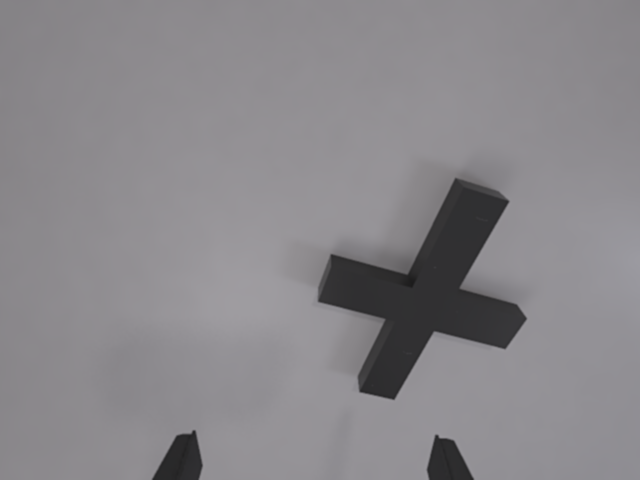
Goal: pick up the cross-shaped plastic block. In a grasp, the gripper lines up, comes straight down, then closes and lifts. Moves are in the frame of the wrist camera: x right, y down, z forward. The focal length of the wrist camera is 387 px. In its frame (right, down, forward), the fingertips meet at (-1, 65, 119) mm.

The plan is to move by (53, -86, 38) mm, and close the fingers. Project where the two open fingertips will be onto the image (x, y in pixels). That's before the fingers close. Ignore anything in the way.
(358, 186) and (532, 189)

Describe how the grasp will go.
It's held firmly, and lifts cleanly.

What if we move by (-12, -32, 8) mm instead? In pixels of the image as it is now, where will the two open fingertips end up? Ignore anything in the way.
(171, 339) and (387, 343)

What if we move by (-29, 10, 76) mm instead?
(188, 386) and (329, 389)

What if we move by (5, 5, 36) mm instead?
(241, 410) and (417, 414)
